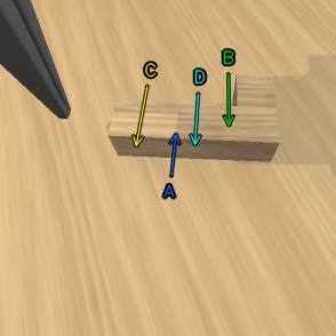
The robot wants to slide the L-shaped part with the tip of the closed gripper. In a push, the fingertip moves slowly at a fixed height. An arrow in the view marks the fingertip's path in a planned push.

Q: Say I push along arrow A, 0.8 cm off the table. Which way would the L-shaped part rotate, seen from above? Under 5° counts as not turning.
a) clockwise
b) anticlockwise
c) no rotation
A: a
